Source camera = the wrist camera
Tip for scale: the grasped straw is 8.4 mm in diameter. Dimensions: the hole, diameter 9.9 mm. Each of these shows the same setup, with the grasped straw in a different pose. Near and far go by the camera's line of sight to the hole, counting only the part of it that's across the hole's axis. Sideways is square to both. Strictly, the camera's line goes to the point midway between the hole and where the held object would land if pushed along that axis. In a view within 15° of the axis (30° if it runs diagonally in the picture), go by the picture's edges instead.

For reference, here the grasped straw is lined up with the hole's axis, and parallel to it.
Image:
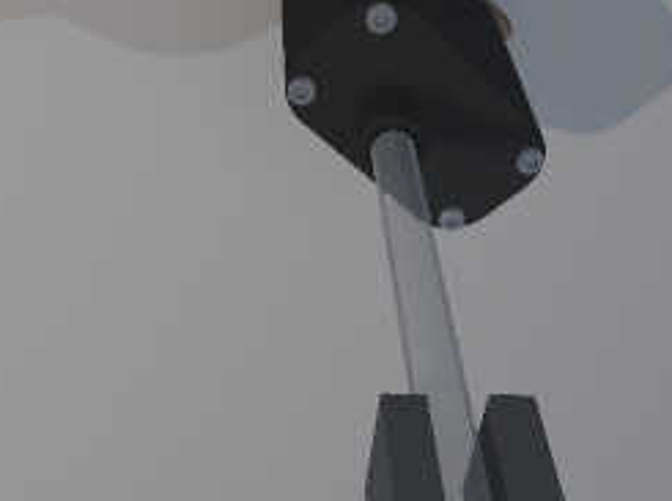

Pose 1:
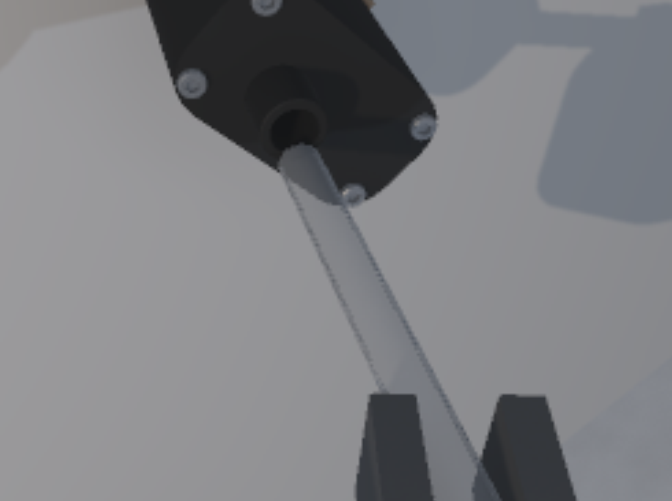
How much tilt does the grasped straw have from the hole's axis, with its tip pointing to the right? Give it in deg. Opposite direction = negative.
-1
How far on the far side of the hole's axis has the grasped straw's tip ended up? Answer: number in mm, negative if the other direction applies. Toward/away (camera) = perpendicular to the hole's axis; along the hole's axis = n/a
6.9
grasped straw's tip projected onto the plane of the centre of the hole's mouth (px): [298, 161]
